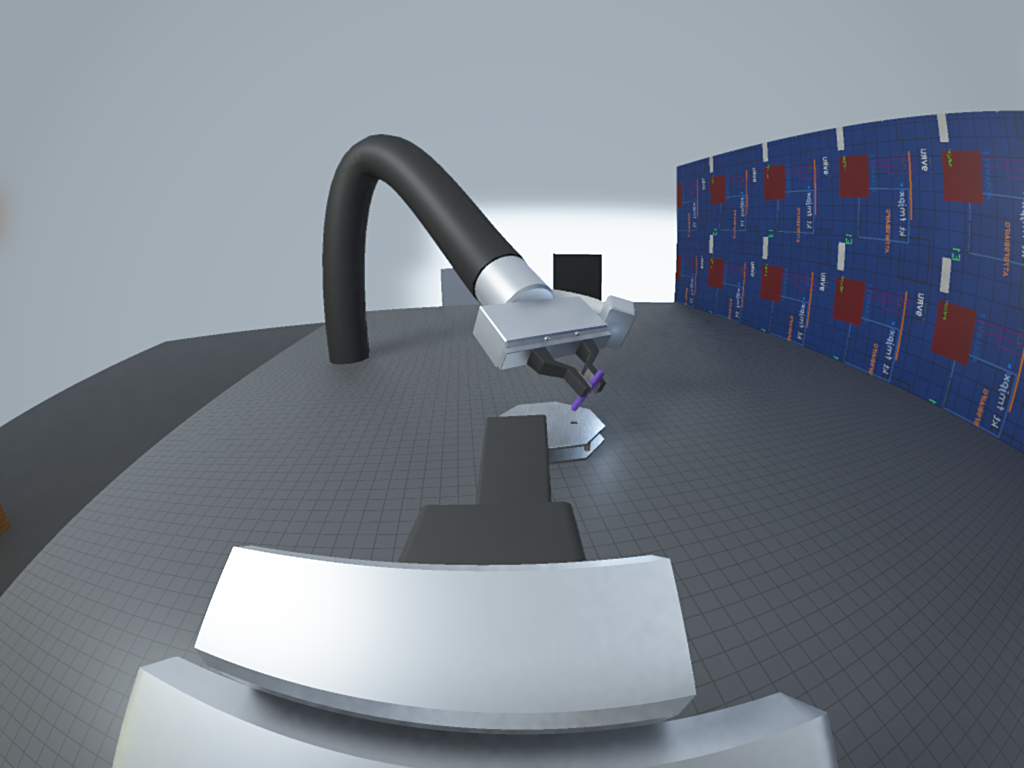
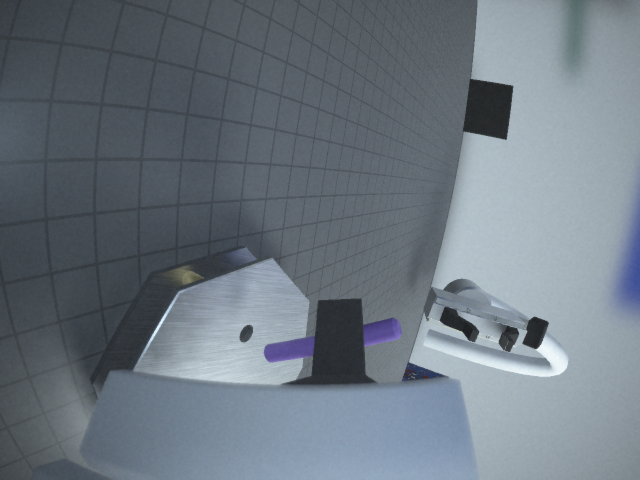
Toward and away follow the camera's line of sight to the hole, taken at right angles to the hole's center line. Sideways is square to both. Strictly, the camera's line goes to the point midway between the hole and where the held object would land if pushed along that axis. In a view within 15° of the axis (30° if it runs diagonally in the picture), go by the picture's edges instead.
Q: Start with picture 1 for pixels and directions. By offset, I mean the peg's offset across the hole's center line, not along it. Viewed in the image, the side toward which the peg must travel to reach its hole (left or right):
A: Right

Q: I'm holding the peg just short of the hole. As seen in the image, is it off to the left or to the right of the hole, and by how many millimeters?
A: To the left, 1.6 mm

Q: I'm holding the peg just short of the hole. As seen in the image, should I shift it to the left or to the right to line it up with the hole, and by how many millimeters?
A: To the right, 1.6 mm

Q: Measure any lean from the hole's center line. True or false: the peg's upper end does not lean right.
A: false

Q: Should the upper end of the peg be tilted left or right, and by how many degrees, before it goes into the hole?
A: Left, 33 degrees

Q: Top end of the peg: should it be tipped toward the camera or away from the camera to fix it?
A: away

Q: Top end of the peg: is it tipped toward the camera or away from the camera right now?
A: toward

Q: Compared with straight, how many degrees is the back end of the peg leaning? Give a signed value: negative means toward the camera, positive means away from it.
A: -2°

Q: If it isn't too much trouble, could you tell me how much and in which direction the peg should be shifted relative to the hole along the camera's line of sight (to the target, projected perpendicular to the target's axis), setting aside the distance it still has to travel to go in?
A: 1.9 mm toward the camera

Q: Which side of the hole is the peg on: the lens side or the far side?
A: the far side
